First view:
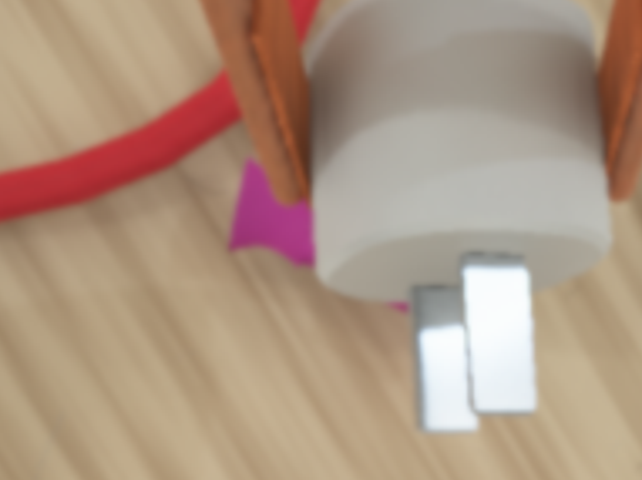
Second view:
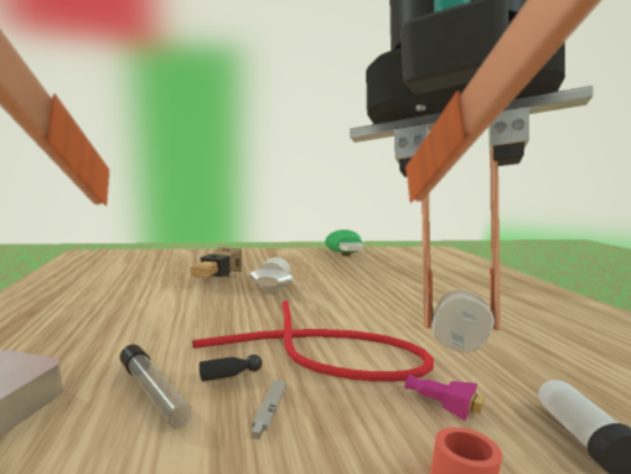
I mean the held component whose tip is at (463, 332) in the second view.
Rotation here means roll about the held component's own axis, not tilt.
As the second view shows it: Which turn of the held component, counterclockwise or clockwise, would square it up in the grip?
counterclockwise

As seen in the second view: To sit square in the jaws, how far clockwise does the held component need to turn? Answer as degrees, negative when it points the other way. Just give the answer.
-25
